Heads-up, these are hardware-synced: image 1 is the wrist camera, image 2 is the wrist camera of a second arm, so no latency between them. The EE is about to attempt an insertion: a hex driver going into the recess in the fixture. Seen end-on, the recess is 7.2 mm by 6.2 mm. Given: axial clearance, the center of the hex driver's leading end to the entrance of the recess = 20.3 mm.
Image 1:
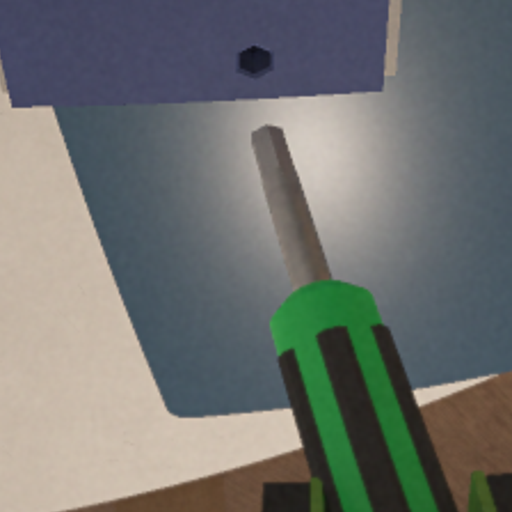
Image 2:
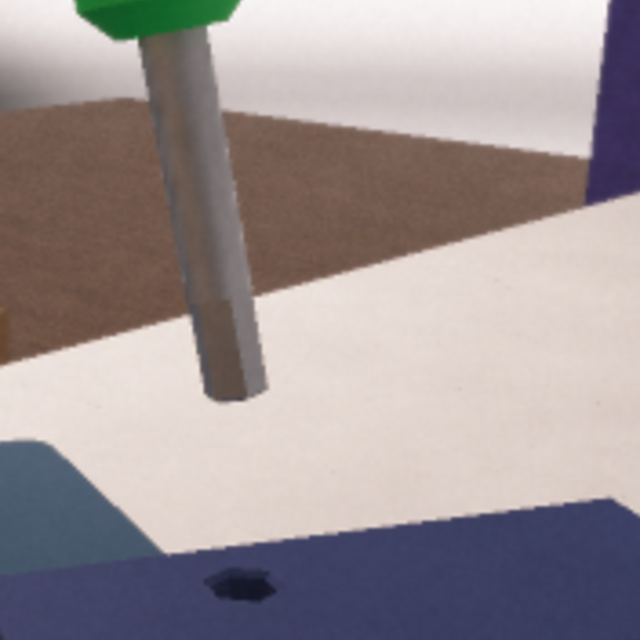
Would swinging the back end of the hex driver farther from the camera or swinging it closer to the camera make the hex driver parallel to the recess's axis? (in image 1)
closer

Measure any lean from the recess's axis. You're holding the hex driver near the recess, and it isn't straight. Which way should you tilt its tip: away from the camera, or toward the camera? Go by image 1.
away

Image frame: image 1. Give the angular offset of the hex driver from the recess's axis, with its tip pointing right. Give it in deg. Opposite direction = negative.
-8.6

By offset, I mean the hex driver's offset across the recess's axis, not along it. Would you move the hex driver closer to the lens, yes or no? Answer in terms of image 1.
Yes
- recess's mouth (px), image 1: (254, 61)
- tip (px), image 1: (266, 134)
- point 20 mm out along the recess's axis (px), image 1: (261, 130)
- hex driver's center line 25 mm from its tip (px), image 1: (301, 249)
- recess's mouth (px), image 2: (243, 584)
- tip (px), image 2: (237, 395)
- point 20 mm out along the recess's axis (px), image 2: (248, 399)
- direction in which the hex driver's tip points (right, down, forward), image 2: [0.18, 0.93, 0.33]
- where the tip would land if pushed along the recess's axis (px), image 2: (233, 582)
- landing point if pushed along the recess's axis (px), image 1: (259, 65)

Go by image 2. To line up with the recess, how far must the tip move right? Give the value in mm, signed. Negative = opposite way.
1.1

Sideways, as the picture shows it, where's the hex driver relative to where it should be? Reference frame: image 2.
Too far left
